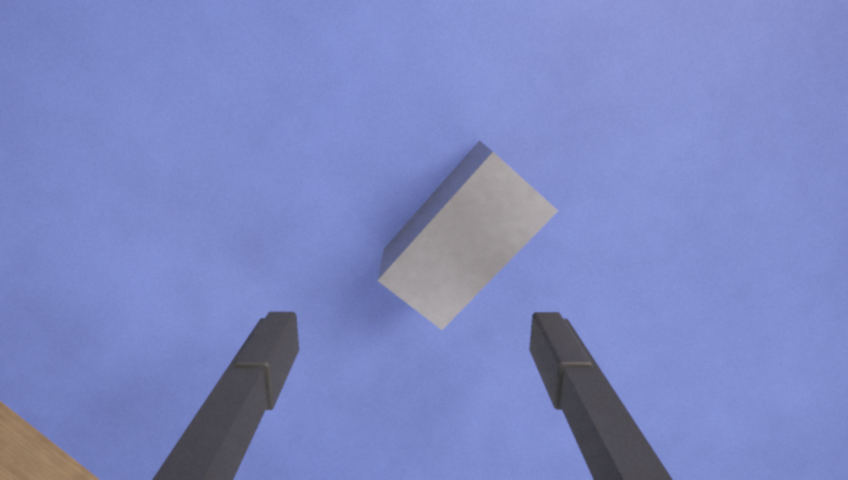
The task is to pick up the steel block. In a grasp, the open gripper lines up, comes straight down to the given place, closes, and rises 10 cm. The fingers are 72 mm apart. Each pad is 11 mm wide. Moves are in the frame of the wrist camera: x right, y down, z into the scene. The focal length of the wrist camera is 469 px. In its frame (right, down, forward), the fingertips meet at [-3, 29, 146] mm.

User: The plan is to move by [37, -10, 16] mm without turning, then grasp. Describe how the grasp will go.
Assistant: A finger hits the steel block on the way in.

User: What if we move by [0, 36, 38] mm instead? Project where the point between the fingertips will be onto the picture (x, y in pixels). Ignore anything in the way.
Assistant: [416, 406]

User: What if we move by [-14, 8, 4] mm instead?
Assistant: [371, 355]
